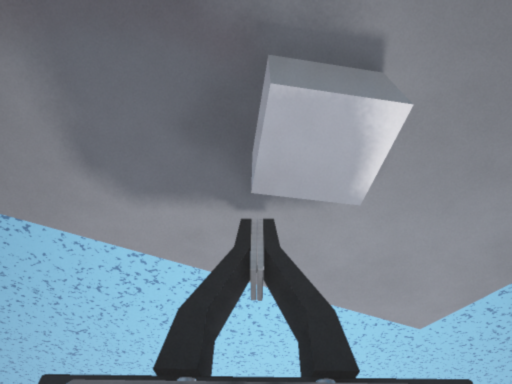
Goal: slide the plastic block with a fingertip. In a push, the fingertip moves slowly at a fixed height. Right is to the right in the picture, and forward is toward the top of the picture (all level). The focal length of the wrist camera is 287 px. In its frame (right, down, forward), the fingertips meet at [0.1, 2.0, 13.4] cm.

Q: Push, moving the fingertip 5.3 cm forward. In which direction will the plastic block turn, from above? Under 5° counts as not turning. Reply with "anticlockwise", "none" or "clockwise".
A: clockwise

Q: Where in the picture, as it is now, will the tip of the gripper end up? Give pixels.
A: [258, 134]

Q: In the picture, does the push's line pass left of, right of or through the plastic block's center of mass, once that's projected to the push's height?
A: Left of it
